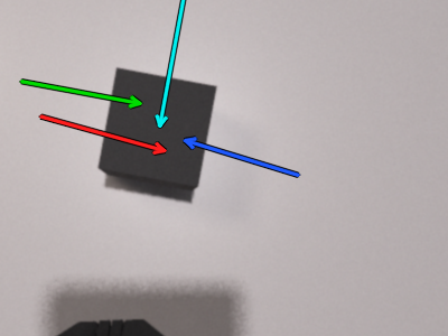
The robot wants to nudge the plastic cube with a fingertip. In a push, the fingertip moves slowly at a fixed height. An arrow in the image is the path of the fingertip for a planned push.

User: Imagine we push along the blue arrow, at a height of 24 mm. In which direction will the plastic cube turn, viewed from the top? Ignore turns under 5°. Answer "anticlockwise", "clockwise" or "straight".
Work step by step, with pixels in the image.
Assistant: The push goes from [297, 175] to [185, 140].
In the image, it goes mostly left.
The center of mass is at [157, 134].
The push's line passes through the center of mass.
Pushing left, through the center of mass, slides it with almost no turn.
Answer: straight
